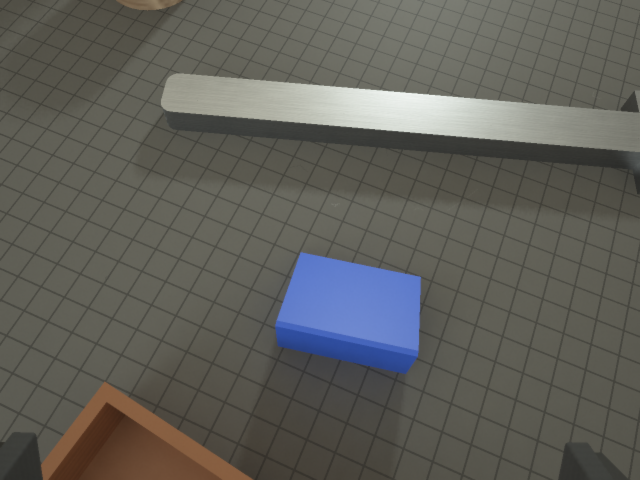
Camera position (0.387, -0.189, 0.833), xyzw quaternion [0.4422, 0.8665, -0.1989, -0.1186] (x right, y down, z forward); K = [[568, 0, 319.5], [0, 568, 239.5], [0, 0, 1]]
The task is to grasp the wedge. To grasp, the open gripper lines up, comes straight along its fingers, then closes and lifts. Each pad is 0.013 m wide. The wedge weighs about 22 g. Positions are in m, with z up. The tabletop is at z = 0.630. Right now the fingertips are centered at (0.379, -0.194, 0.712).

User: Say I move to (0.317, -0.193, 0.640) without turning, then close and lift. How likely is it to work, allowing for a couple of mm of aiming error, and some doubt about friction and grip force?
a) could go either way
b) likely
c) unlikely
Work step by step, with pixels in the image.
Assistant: Open fingertips: (263, 333) and (551, 339)
Their height above the table: 0.010 m
Way in: clear.
The fingers overlap it by 0.017 m from their tips.
Width at the pads: 0.047 m
Once gripped, the pads press on it head-on.
Weight: about 22 g
Center of mass: (350, 316)
The pads can hold that.
Answer: b
